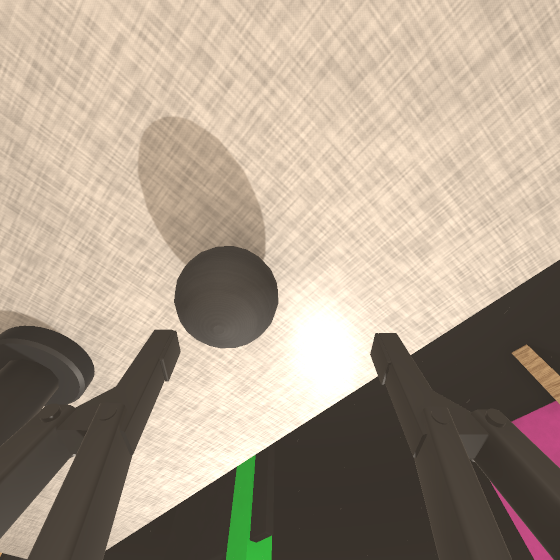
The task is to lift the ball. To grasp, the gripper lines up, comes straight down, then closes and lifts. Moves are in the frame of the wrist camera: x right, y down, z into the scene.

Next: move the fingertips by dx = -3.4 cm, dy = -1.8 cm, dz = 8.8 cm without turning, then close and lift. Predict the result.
It's held firmly, and lifts cleanly.
